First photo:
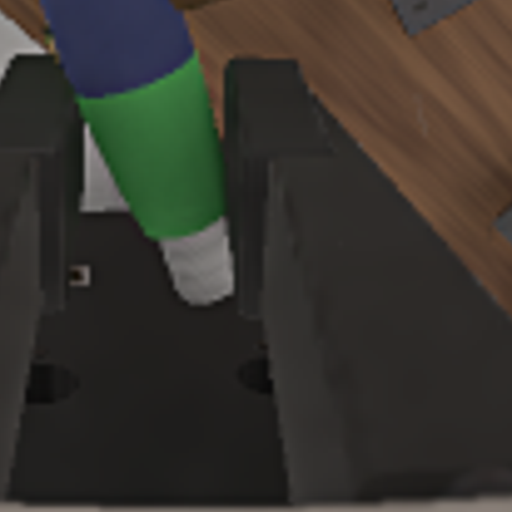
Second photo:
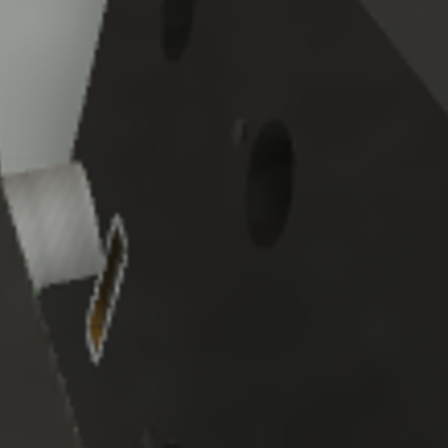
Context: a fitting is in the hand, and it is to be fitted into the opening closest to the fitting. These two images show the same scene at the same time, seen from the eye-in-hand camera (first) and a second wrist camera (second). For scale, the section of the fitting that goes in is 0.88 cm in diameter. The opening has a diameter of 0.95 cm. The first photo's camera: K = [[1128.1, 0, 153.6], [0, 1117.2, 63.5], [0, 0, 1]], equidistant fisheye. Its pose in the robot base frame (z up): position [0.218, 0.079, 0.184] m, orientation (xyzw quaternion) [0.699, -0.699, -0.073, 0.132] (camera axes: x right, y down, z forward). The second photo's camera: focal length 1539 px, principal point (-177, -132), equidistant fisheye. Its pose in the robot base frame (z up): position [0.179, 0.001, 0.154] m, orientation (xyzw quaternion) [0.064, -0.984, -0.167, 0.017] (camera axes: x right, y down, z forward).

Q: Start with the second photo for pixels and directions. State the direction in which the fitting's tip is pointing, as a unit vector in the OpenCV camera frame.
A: [0.98, -0.20, -0.05]

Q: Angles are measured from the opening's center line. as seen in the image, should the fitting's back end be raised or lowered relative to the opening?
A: it should be raised.

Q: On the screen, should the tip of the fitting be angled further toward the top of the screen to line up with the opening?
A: No

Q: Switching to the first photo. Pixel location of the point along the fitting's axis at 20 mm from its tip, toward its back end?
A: (162, 150)

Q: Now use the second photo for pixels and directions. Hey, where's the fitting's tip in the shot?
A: (90, 216)

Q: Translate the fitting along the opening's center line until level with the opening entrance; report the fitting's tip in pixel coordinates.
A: (221, 226)

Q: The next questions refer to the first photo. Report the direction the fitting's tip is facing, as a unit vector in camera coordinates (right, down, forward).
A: [0.32, 0.90, 0.31]

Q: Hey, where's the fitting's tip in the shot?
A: (211, 284)

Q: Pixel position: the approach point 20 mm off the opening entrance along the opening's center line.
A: (283, 237)

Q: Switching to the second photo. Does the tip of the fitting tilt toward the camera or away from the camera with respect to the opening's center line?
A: Toward

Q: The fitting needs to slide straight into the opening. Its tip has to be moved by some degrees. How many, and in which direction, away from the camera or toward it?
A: 9.5 degrees, away from the camera.

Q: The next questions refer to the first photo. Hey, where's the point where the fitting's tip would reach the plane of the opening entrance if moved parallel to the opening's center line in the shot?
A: (209, 352)

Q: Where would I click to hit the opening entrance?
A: (274, 375)

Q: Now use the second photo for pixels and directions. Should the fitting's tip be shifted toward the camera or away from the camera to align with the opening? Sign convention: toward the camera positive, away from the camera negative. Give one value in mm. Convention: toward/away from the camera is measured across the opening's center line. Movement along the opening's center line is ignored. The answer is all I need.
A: 9

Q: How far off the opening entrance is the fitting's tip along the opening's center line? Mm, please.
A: 10 mm

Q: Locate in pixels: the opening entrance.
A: (268, 184)
